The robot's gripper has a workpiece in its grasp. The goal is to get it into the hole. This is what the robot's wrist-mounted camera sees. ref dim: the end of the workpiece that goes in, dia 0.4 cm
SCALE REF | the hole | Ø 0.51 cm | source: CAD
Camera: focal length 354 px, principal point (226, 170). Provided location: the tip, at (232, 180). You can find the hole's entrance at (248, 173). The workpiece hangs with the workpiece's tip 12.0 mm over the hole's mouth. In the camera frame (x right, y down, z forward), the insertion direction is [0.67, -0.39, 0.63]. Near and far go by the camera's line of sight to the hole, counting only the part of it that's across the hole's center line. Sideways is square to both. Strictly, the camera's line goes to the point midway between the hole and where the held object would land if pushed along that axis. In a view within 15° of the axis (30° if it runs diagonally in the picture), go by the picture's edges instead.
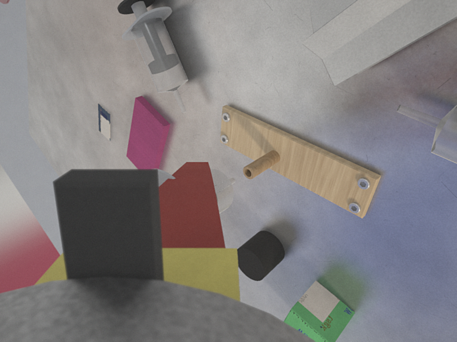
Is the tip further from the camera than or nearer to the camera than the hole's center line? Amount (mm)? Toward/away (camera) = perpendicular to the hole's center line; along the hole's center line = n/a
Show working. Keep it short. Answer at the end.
Tip at (232, 180), hole at (248, 173)
Gap along the axis ≈ 12.0 mm
Pushed straight in, it lands at (246, 171)
Its miss has a component of 0.8 px further from the camera
Scale that way ≈ 1.13 px/mm
Offset = 0.8 / 1.13 = 0.7 mm
Answer: 0.7 mm further
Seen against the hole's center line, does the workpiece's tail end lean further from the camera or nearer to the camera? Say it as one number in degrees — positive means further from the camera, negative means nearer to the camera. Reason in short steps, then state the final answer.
If it were straight, the workpiece would be seen about 51° from end-on
It's seen about 34° from end-on
Its tail end leans 51 - 34 = 17° nearer to the camera, so its tip points further from the camera
Answer: -17
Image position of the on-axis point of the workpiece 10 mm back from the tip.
(224, 185)
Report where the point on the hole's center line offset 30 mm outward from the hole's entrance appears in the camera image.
(212, 195)
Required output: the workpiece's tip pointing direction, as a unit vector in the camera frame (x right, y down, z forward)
[0.50, -0.24, 0.83]
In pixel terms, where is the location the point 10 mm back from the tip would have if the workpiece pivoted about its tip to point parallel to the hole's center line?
(221, 187)
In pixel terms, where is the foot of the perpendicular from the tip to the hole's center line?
(234, 181)
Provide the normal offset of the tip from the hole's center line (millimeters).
1.3
